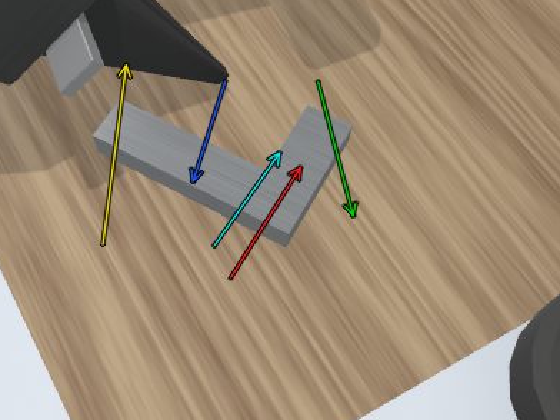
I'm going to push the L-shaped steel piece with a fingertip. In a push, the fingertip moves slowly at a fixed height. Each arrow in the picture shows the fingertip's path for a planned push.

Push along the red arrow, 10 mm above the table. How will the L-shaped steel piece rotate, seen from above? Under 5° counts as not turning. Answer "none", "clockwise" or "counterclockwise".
counterclockwise
